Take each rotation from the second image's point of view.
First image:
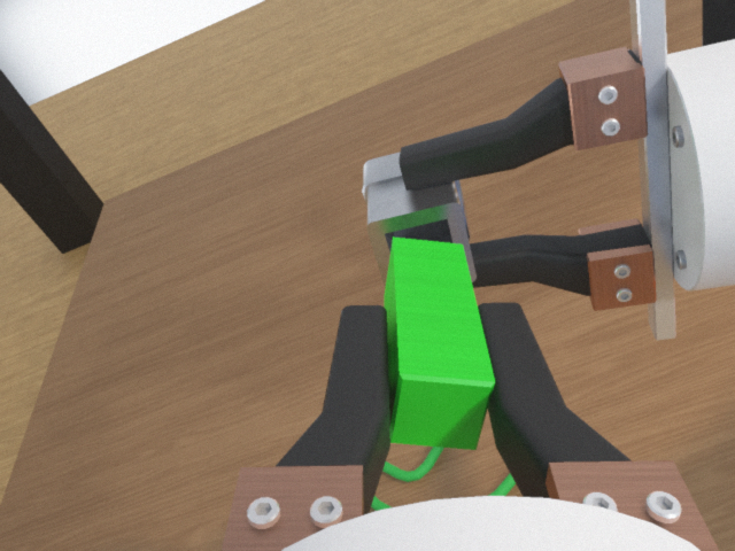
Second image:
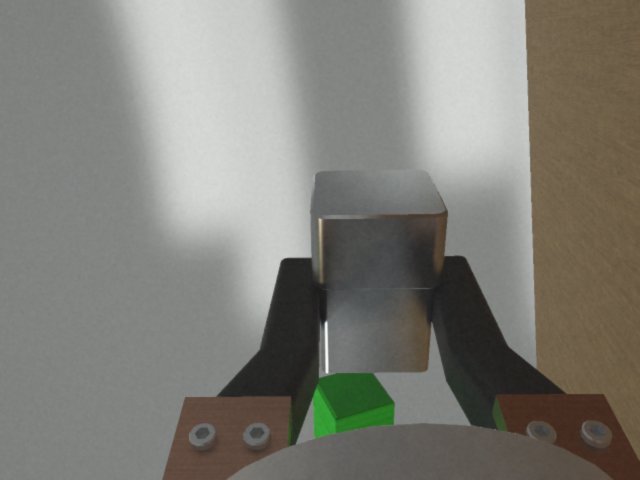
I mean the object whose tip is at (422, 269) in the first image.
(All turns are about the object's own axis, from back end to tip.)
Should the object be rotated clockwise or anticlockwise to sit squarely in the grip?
Clockwise
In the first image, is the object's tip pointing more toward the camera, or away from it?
Away
